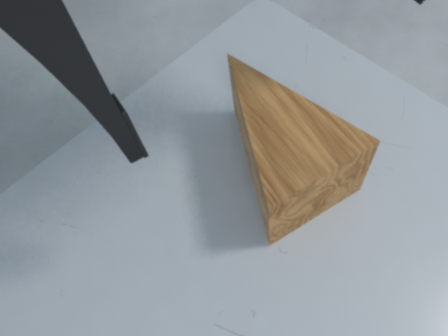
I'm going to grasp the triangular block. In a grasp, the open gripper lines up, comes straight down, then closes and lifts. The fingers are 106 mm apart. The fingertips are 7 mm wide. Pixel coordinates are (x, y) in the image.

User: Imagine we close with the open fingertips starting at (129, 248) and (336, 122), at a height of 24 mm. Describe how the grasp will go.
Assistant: It's held firmly, and lifts cleanly.
